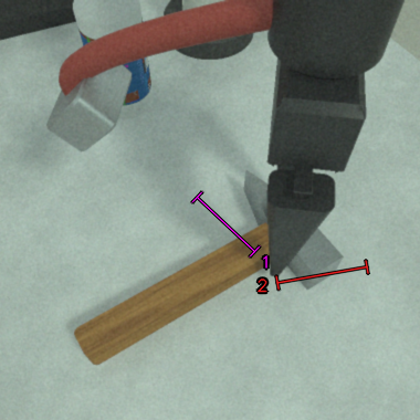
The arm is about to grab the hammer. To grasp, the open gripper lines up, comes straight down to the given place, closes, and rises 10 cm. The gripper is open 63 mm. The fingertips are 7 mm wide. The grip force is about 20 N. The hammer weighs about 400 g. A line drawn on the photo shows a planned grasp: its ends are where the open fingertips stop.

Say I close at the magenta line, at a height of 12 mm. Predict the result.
A finger hits the hammer on the way in.
